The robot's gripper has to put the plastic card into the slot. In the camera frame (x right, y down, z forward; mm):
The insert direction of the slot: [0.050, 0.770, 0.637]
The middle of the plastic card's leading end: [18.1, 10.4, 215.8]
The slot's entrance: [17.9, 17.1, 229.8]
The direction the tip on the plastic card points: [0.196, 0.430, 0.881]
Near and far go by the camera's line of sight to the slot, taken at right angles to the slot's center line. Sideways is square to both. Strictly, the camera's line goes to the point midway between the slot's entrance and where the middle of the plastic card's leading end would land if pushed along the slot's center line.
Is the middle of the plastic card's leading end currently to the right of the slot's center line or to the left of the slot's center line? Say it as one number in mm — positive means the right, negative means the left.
1

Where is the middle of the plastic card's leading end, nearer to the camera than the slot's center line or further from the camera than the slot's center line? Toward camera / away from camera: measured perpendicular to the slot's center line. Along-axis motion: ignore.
nearer

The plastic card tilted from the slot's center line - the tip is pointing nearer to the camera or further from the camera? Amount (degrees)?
further, 25°

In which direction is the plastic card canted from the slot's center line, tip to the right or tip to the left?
right
